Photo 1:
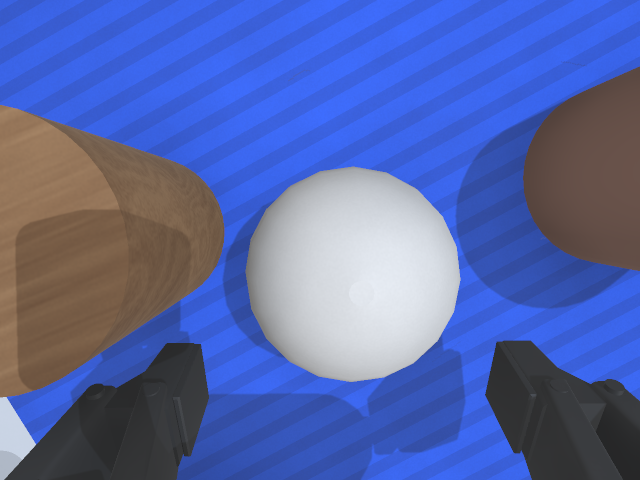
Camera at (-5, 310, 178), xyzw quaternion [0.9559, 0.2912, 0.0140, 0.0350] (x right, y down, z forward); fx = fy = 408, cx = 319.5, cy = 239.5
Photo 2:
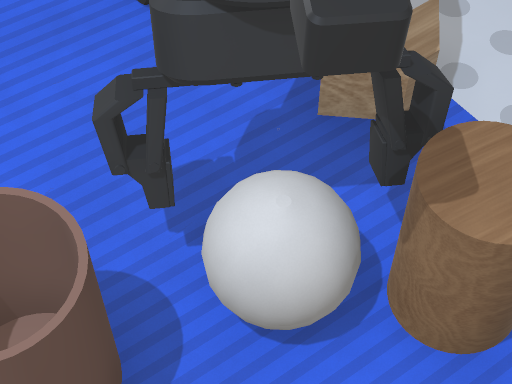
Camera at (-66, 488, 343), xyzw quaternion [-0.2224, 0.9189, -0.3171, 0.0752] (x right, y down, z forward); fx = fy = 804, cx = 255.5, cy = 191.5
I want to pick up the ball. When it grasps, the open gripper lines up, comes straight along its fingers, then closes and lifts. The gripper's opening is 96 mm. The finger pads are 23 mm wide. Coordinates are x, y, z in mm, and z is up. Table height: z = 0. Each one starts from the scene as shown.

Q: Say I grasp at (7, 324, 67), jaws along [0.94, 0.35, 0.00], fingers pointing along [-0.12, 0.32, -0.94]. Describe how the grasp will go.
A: A finger hits the cylinder on the way in.

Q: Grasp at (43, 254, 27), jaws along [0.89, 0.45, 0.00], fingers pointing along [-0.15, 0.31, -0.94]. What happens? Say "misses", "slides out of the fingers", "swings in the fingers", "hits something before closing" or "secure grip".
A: misses
